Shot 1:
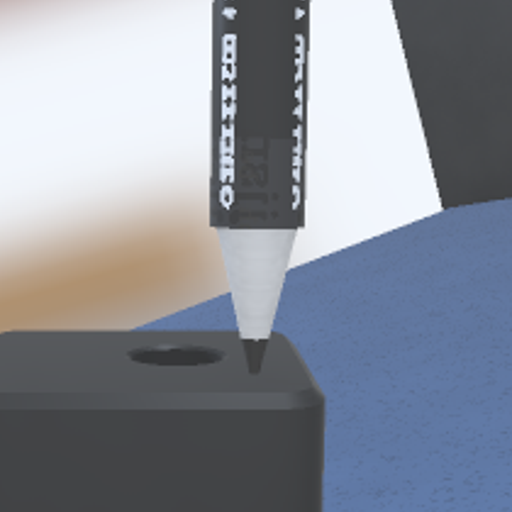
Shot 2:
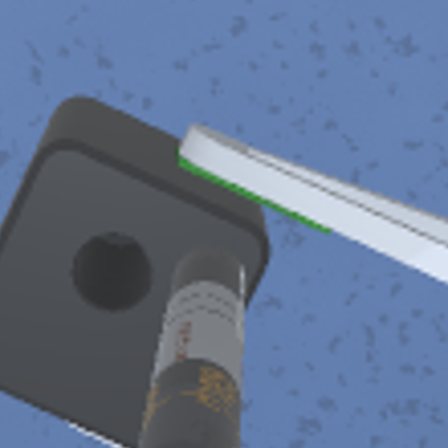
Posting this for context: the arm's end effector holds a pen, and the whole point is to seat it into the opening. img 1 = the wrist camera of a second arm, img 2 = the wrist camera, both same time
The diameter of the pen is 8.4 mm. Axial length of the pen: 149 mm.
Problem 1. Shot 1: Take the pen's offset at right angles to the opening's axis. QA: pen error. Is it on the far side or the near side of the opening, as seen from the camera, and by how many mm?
Near side, 9.8 mm
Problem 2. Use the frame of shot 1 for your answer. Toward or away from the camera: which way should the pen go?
Away from the camera
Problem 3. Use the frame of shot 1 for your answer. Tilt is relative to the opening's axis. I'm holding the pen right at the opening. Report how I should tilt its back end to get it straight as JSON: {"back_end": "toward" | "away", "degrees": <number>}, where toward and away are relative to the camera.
{"back_end": "toward", "degrees": 3}
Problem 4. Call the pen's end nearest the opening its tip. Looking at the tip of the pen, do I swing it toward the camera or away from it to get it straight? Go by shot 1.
Away
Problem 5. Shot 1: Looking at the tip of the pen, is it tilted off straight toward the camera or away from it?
Toward
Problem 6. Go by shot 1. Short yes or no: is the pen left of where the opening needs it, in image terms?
No
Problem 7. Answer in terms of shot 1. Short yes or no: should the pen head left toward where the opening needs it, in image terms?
Yes
